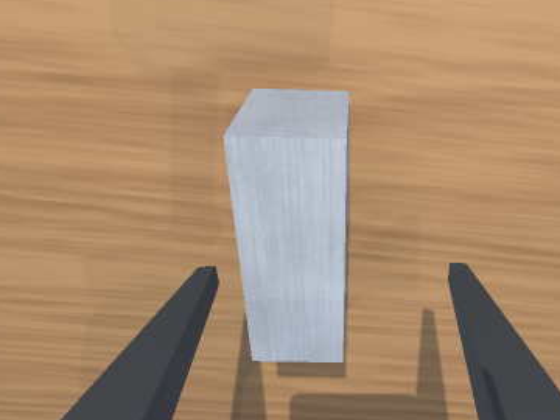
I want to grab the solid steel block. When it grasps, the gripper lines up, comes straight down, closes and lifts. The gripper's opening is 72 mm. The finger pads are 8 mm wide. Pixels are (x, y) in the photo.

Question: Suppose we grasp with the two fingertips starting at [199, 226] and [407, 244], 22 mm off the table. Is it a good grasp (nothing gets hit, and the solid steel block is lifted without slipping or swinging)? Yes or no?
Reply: Yes
